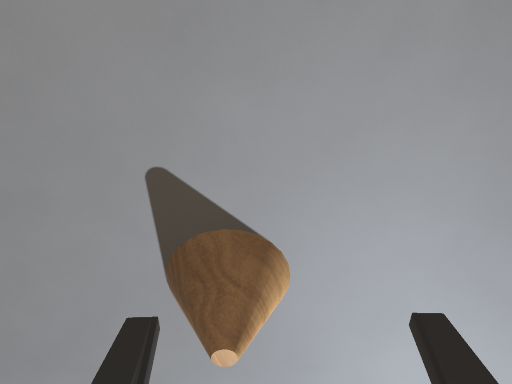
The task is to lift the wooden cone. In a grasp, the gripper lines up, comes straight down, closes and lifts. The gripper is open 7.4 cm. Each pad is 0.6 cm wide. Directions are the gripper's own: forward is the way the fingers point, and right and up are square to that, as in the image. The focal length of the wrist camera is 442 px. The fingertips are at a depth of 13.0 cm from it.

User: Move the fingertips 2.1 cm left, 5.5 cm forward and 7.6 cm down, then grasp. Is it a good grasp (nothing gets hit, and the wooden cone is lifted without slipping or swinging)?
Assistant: No
